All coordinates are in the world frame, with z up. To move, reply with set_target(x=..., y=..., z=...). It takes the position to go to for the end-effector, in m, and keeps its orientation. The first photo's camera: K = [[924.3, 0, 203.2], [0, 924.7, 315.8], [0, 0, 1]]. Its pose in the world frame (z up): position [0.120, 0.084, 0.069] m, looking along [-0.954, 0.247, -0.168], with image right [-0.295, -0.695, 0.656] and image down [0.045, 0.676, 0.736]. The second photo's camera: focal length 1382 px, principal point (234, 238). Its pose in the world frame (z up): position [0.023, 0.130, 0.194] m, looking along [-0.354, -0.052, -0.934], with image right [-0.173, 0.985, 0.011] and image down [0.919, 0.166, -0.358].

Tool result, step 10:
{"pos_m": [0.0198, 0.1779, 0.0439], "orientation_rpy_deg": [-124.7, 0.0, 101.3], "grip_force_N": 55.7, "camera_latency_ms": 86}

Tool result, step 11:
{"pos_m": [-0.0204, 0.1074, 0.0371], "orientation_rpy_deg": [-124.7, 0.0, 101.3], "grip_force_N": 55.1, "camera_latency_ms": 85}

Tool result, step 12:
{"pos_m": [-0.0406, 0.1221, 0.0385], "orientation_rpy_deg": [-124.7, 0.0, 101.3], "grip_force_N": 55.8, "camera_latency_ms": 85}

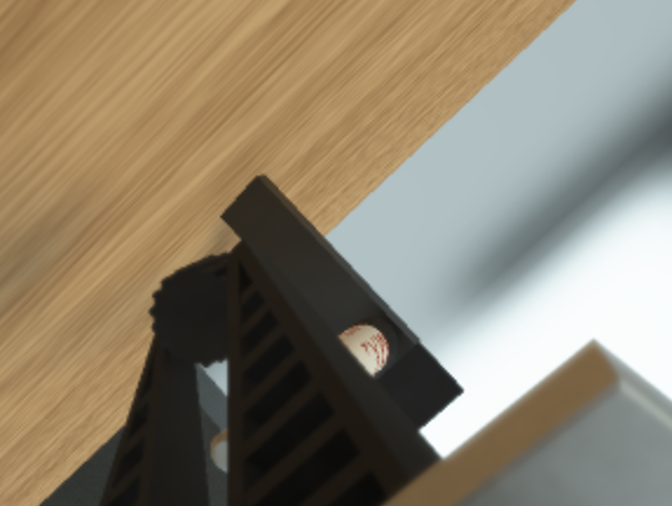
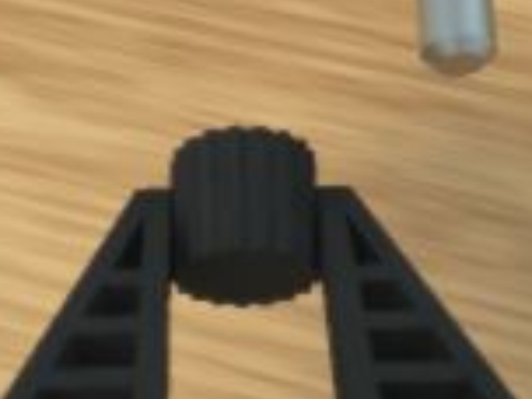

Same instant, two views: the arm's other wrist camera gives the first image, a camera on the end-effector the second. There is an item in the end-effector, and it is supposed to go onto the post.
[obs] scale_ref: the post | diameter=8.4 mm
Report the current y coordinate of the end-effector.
0.1221
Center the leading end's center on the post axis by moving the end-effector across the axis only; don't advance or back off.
set_target(x=-0.0451, y=0.1449, z=0.0594)
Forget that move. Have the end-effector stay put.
set_target(x=-0.0406, y=0.1221, z=0.0385)
